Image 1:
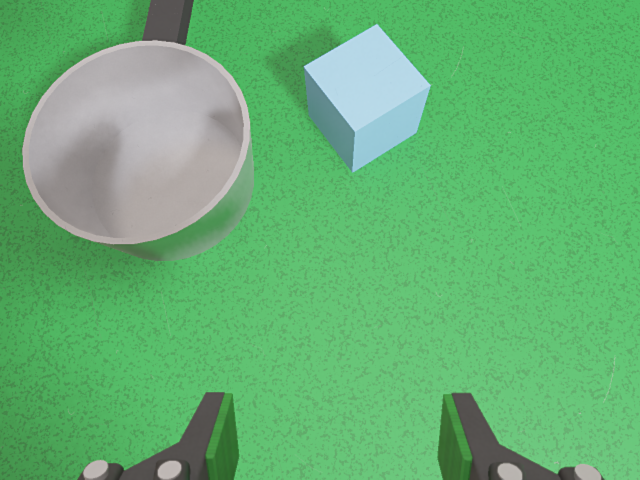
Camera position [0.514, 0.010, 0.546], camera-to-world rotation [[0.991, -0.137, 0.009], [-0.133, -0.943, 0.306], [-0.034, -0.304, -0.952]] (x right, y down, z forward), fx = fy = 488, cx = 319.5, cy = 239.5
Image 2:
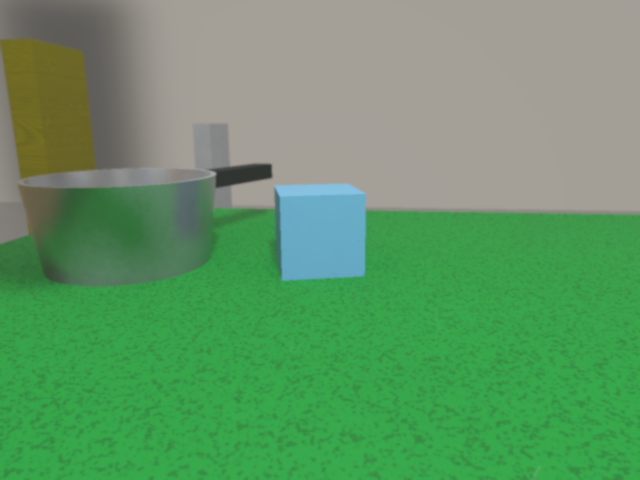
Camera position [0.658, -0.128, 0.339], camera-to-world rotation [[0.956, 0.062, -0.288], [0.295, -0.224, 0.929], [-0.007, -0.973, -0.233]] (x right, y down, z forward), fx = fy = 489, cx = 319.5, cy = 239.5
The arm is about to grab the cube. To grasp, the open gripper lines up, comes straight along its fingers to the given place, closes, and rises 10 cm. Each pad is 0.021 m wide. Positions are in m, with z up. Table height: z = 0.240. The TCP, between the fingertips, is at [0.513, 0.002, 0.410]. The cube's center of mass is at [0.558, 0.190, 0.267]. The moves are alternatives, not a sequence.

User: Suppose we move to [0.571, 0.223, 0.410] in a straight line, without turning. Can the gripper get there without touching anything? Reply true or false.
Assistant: true

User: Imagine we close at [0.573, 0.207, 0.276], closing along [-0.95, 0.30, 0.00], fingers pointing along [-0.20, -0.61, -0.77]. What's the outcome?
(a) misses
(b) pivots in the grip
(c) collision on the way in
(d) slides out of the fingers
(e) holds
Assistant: c

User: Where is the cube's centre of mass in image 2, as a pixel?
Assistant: [317, 228]

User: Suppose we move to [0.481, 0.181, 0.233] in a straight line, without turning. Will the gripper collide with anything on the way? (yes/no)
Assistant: yes

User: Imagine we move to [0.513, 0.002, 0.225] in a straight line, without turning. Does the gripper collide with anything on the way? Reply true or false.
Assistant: true

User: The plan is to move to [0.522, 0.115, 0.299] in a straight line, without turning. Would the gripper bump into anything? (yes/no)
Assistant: no
